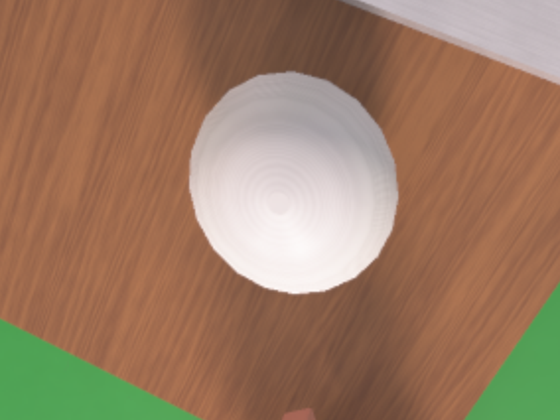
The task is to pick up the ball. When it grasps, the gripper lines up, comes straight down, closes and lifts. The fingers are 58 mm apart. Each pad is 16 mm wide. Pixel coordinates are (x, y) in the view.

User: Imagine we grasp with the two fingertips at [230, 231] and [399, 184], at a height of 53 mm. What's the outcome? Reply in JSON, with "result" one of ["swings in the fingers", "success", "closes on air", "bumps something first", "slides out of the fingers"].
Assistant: {"result": "bumps something first"}
